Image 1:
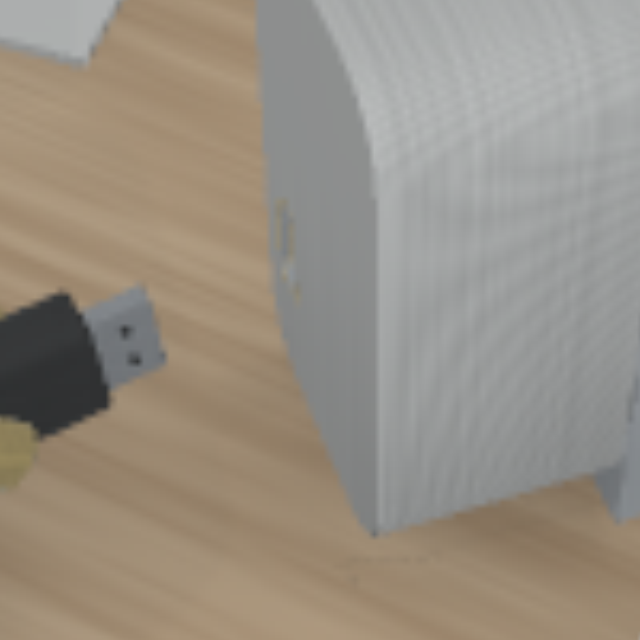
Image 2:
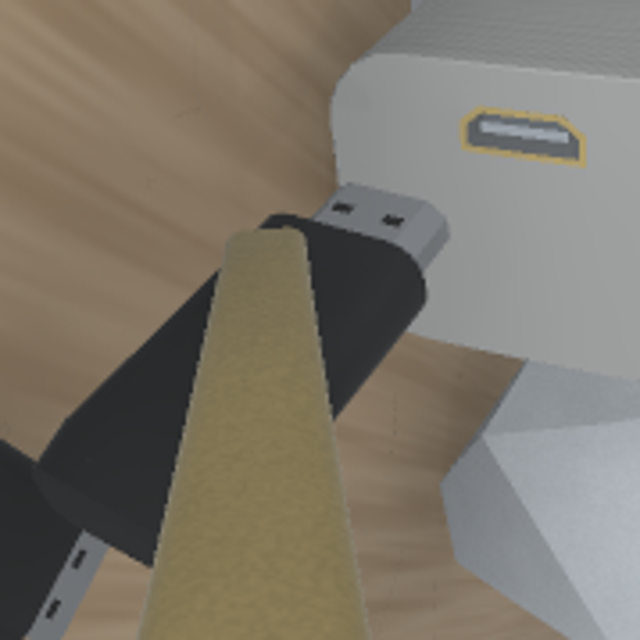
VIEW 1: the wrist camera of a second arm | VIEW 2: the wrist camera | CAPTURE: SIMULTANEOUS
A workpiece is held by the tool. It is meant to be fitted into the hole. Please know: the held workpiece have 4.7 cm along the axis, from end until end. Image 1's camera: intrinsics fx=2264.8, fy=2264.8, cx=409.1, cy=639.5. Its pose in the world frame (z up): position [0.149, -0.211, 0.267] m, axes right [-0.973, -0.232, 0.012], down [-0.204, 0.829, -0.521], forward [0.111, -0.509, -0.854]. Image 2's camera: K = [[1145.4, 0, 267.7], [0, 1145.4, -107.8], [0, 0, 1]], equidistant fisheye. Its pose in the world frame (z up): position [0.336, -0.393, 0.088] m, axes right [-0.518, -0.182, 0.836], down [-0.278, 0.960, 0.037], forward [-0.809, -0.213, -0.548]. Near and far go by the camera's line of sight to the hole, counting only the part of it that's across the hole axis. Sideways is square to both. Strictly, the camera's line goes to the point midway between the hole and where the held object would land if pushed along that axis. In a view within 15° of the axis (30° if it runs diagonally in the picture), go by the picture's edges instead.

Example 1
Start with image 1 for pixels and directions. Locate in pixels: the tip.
[152, 320]
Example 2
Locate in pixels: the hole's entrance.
[287, 245]
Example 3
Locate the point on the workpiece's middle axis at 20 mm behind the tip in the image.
[13, 384]
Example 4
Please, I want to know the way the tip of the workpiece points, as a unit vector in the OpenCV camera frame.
[0.88, -0.44, 0.18]
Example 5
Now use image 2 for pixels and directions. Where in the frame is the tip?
[391, 206]
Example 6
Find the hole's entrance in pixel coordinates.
[521, 135]
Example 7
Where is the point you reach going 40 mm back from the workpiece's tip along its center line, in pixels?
[154, 471]
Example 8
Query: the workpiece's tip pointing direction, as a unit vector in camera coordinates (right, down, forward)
[0.58, -0.42, 0.70]
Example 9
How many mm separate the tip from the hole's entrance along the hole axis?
19 mm
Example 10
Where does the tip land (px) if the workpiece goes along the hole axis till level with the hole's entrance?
[462, 125]
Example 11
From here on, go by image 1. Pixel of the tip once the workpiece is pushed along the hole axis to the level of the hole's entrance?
[288, 283]
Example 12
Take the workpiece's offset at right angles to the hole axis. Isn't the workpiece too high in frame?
No
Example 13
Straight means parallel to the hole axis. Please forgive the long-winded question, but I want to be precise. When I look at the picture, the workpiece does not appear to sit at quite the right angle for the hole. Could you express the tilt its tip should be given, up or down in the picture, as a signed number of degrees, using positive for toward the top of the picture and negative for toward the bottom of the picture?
-9°
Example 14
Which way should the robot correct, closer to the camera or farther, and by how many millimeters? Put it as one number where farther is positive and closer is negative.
-6 mm
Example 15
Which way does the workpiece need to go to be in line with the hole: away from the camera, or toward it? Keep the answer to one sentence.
It needs to go toward the camera.
